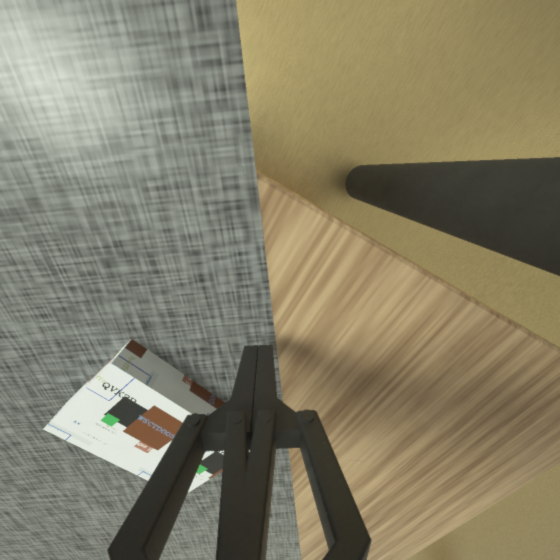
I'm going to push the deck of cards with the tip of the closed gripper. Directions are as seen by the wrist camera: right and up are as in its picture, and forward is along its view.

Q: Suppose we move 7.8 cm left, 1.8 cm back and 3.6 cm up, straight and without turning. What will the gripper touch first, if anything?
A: Nothing
